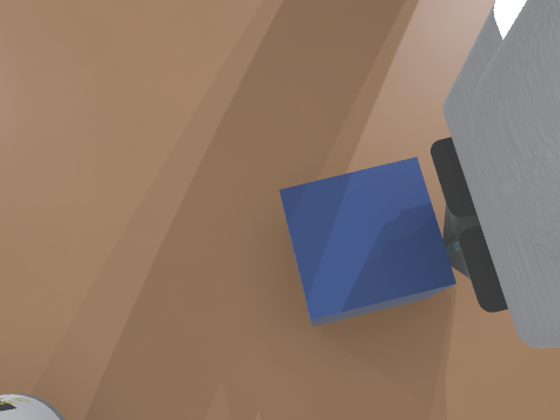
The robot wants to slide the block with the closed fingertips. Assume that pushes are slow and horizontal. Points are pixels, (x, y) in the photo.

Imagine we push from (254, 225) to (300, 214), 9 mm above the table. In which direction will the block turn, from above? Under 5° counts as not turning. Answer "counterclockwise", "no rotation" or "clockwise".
clockwise
